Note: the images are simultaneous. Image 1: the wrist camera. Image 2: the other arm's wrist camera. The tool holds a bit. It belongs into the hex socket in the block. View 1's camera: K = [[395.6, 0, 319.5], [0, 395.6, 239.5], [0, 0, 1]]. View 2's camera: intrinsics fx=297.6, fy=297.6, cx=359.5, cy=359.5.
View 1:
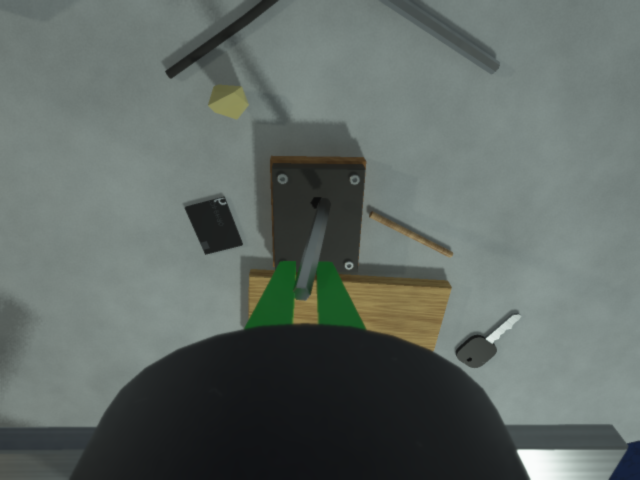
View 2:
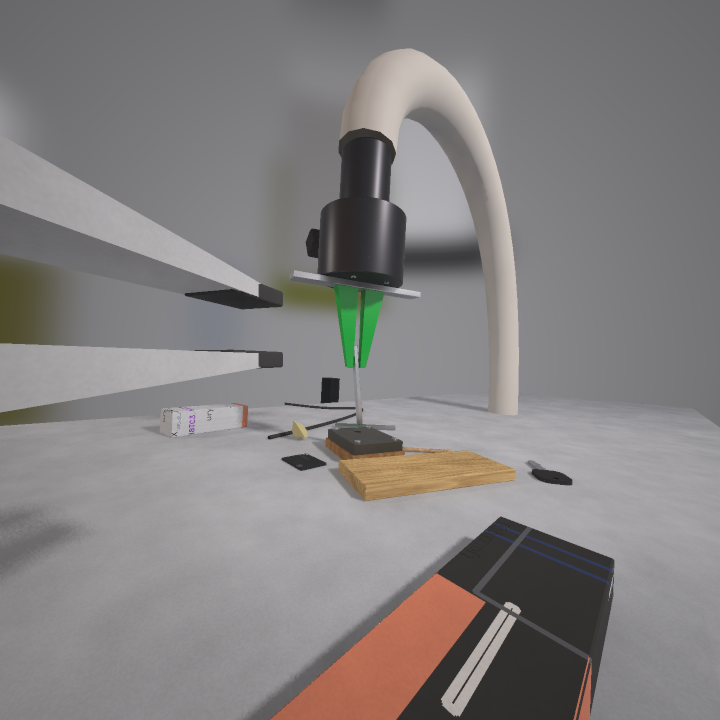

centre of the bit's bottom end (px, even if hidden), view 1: x=324, y=203
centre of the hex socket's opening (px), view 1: x=317, y=202
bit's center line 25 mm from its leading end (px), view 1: x=319, y=224
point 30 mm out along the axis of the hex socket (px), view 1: x=319, y=225
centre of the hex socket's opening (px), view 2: x=357, y=431
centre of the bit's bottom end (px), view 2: x=359, y=423
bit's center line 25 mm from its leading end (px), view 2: x=358, y=399
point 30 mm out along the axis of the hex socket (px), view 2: x=358, y=401
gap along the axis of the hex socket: 6.9 mm
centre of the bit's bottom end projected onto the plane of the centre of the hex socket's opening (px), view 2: x=359, y=430
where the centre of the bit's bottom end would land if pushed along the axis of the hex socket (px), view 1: x=324, y=198
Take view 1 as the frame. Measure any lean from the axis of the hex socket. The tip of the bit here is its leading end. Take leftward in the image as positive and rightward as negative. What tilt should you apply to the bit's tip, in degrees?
9°
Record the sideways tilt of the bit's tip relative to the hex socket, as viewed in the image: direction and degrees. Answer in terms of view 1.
Right, 9°
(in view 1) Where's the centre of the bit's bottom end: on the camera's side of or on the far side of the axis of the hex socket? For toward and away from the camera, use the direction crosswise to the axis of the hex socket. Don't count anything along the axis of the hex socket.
camera's side
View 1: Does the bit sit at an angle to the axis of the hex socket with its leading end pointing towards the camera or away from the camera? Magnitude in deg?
1 deg towards
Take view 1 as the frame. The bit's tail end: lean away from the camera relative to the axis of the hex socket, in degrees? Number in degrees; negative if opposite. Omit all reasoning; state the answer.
+1
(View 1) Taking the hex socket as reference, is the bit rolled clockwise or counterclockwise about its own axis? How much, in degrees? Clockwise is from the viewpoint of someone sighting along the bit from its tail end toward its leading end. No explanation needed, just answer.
0 deg
